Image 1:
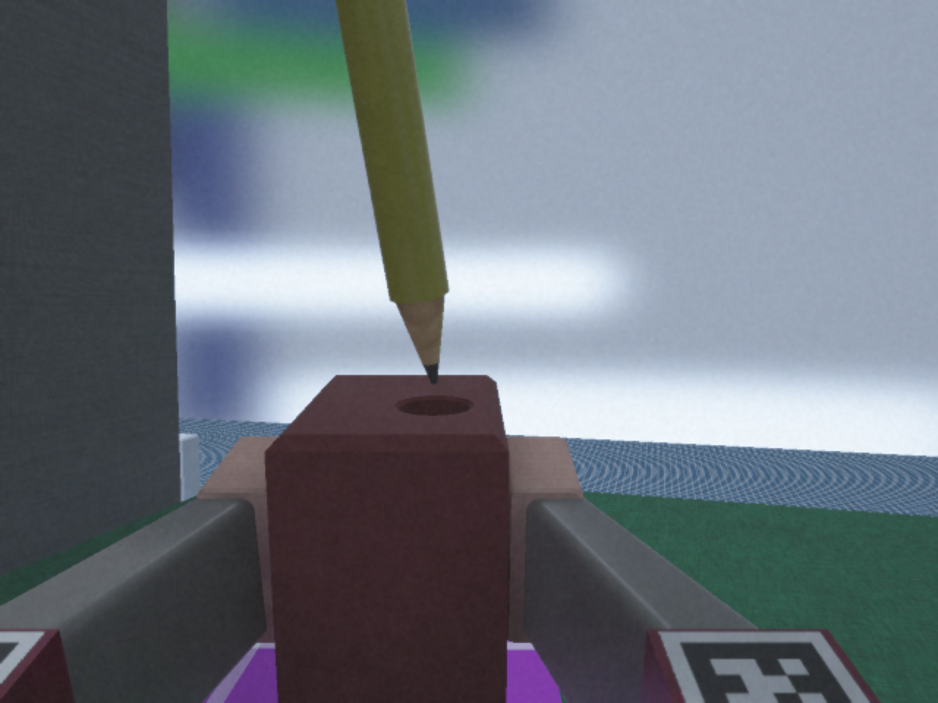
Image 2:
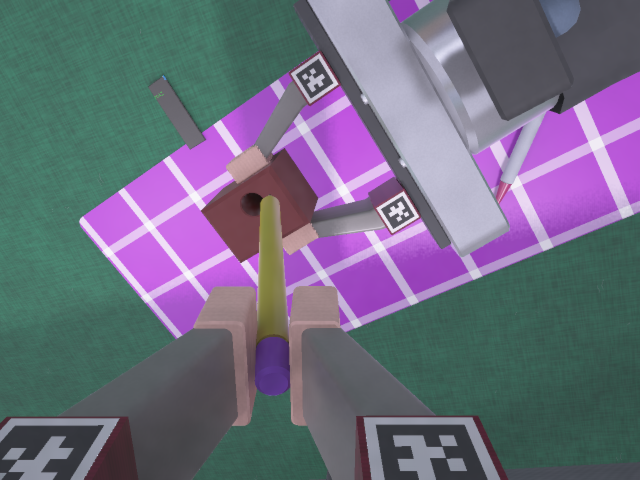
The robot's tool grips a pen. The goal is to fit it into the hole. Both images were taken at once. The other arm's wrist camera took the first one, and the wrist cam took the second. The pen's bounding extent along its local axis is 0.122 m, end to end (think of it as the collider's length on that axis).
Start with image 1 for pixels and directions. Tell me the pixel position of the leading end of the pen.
[434, 383]
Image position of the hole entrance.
[434, 404]
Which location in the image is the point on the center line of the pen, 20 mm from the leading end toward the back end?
[410, 240]
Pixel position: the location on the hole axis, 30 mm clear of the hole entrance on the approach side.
[432, 210]
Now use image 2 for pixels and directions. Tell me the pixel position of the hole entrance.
[252, 204]
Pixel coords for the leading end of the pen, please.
[269, 195]
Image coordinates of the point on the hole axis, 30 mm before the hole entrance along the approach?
[236, 228]
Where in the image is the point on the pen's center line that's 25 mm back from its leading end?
[270, 215]
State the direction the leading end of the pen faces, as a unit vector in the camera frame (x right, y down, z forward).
[-0.10, -0.42, 0.90]
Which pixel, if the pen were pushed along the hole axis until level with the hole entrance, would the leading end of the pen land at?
[272, 191]
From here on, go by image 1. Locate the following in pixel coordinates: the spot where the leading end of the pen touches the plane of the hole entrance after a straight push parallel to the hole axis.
[434, 426]
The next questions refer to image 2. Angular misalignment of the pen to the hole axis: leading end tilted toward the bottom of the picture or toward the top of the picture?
Up
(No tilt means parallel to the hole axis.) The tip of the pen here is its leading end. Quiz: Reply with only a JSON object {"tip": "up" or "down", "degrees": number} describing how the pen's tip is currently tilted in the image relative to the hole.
{"tip": "up", "degrees": 2}
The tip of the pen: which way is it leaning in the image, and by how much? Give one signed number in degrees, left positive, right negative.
12°
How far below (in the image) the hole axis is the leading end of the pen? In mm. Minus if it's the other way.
-7
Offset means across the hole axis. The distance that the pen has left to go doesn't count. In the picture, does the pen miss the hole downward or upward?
It misses upward in the picture.
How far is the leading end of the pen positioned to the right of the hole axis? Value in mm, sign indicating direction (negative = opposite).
10
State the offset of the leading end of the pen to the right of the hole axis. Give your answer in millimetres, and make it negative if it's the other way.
10
